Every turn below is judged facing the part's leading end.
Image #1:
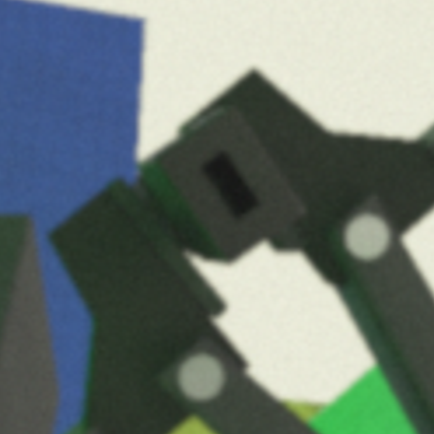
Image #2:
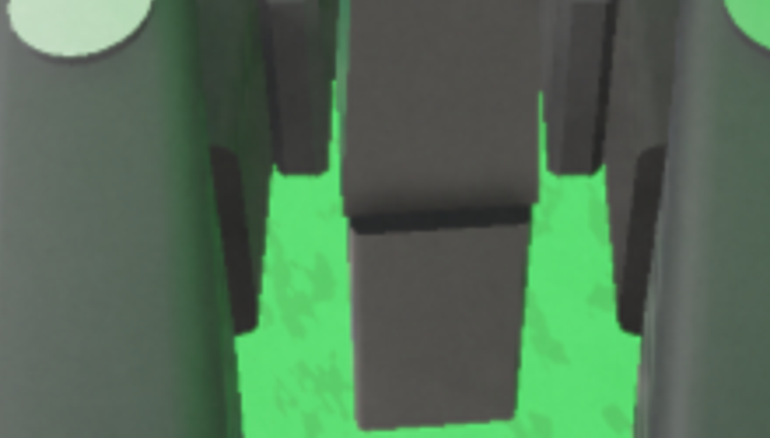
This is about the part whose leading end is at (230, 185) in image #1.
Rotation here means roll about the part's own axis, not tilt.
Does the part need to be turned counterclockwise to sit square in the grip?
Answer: yes

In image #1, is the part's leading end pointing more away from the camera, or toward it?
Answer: toward
